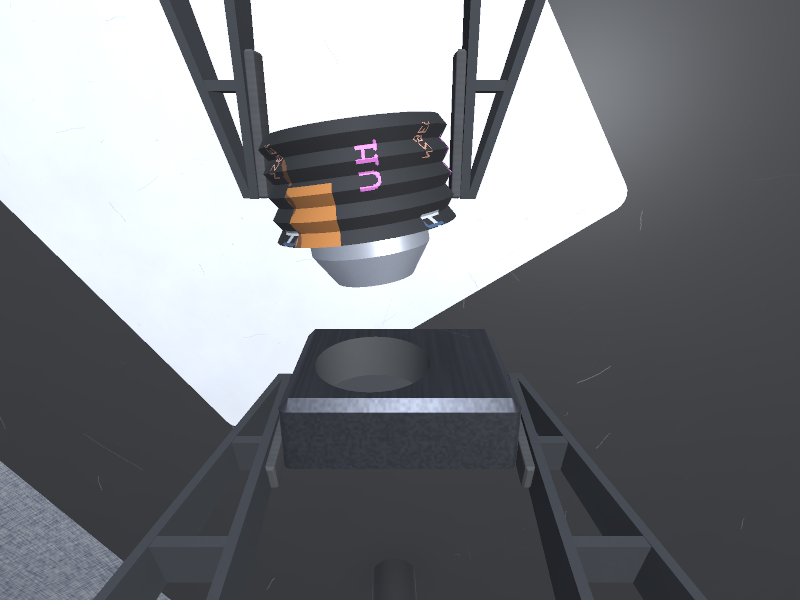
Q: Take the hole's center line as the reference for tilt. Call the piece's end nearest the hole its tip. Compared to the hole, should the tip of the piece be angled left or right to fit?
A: Left.
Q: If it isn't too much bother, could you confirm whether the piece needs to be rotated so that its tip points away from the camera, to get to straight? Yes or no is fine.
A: Yes
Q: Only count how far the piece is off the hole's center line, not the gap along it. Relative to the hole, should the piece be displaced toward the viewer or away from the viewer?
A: Toward the viewer
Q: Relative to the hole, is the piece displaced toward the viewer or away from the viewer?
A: Away from the viewer
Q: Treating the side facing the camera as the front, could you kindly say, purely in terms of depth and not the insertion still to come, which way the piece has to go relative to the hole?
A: Toward the front
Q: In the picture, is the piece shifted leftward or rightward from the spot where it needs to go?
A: It's shifted rightward.
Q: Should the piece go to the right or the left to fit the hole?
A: It should go to the left.
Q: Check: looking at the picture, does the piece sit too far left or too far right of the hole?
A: Too far right
